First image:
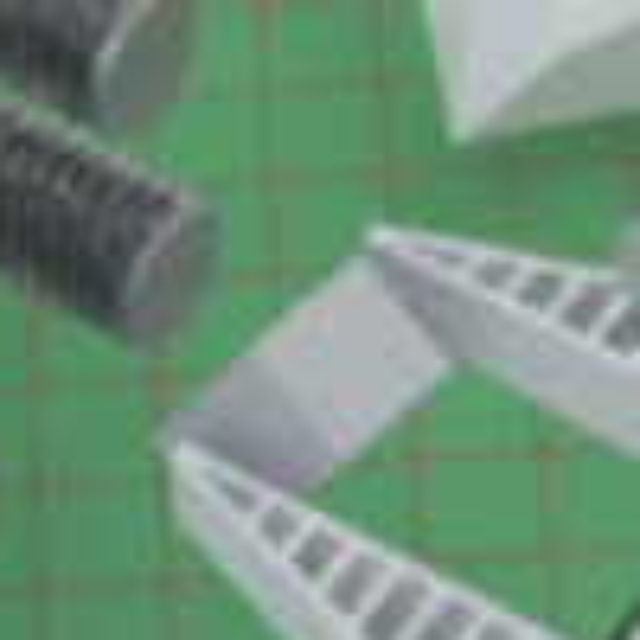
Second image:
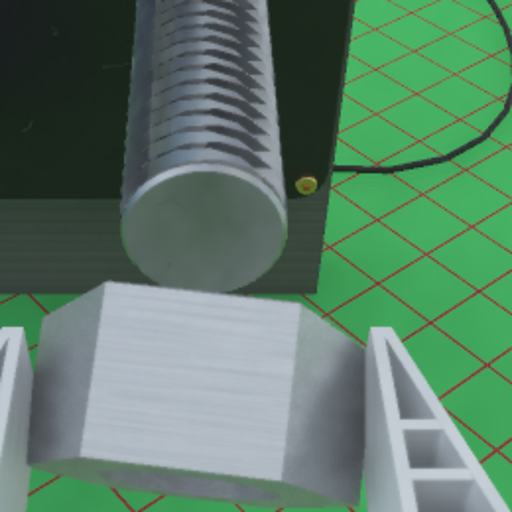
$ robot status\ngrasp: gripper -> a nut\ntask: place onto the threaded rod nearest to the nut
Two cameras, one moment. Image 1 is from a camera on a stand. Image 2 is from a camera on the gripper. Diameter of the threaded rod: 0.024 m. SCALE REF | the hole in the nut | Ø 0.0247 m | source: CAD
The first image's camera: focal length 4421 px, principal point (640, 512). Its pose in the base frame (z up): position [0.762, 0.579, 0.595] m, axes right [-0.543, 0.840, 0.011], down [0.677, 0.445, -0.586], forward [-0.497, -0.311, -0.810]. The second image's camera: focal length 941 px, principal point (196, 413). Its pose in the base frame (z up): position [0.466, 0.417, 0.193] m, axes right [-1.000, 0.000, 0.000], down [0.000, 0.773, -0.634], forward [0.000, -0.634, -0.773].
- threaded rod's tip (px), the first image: (175, 280)
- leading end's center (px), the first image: (257, 343)
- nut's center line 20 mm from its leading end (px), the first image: (350, 450)
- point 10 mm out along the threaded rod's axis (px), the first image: (233, 310)
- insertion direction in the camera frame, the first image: [-0.84, -0.45, 0.31]
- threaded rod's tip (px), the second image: (204, 236)
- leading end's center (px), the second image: (206, 334)
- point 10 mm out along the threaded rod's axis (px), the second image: (204, 286)
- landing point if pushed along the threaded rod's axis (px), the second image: (206, 265)
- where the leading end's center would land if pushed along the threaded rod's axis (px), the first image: (180, 302)
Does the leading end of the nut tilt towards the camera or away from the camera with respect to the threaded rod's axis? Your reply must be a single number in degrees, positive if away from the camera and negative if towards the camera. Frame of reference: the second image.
-29
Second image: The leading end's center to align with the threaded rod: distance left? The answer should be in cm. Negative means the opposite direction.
+0.03
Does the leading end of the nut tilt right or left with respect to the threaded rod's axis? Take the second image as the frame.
right
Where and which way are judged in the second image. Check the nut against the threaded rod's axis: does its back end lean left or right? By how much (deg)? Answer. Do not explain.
left, 8 degrees
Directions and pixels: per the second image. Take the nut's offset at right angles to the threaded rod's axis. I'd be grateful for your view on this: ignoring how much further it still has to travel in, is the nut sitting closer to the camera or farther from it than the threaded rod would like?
farther
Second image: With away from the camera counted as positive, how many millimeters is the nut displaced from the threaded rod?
5.3 mm
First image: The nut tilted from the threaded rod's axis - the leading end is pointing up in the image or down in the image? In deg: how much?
up, 21 degrees
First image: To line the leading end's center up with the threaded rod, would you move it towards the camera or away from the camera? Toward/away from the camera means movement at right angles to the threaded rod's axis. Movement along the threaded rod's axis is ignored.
towards
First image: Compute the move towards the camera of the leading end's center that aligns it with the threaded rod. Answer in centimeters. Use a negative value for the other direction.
+0.47
